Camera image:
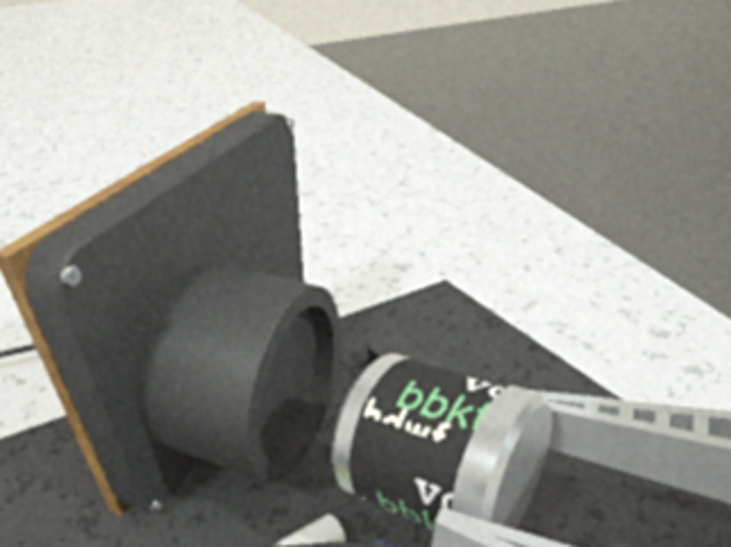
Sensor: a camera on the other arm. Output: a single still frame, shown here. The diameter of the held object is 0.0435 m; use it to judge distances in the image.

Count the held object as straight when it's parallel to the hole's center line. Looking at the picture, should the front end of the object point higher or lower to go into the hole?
lower

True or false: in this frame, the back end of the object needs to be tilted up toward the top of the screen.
True

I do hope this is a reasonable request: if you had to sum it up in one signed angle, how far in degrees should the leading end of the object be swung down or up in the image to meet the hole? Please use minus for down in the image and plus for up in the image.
-3°

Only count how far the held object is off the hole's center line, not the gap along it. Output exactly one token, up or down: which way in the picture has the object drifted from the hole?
down

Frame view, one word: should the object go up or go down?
up

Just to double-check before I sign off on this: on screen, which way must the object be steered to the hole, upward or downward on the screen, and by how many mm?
Upward, 5.0 mm

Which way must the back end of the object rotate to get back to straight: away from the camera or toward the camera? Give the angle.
Away from the camera, 12°

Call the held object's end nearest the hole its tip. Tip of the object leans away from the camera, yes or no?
Yes

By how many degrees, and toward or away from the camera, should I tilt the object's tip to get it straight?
12 degrees, toward the camera.

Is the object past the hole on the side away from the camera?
No
